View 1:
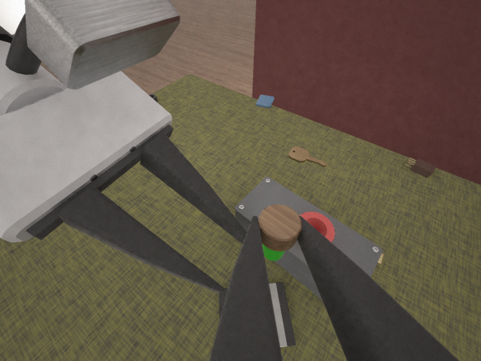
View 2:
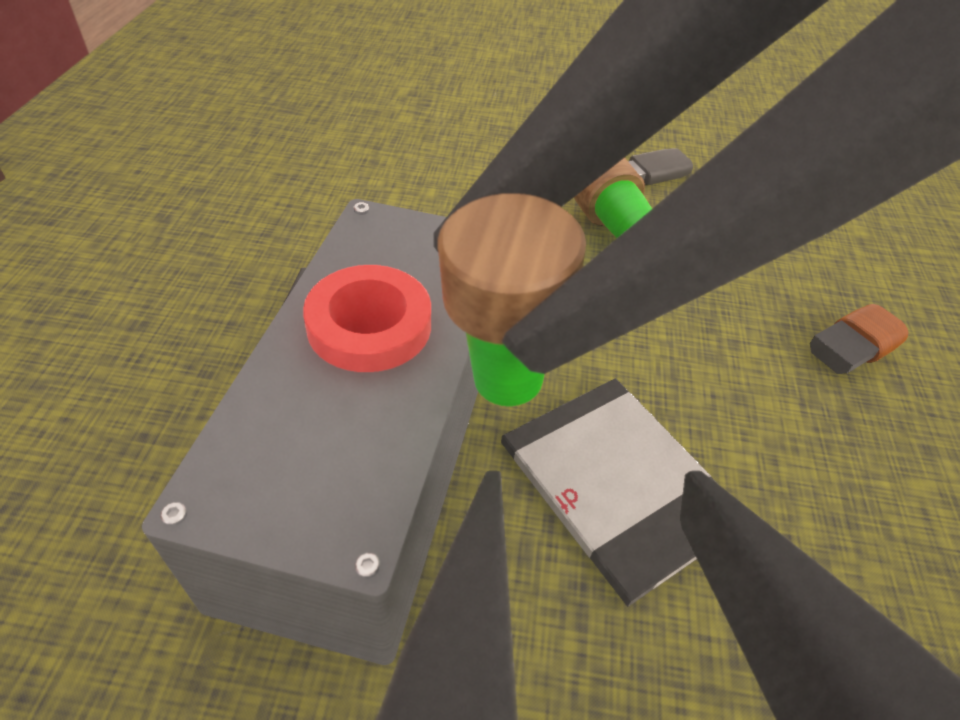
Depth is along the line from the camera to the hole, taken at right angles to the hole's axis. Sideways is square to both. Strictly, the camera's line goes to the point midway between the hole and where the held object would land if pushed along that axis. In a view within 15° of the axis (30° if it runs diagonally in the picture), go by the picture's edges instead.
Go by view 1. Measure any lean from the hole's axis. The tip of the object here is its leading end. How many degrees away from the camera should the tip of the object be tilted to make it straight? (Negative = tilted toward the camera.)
5°

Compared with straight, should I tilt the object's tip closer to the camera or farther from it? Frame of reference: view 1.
Farther from the camera.

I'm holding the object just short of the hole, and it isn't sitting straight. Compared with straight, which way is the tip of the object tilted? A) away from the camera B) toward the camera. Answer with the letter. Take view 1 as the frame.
B

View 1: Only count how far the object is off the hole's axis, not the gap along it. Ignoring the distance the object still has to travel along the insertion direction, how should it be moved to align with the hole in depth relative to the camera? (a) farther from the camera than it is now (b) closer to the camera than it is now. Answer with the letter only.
a

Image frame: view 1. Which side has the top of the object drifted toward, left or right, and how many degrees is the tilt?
Left, 3°

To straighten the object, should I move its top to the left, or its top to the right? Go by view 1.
Top to the right

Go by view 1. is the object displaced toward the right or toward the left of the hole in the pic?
toward the left

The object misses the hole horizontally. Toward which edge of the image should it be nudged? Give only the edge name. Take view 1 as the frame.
right

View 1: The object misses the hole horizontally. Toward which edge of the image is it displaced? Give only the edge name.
left
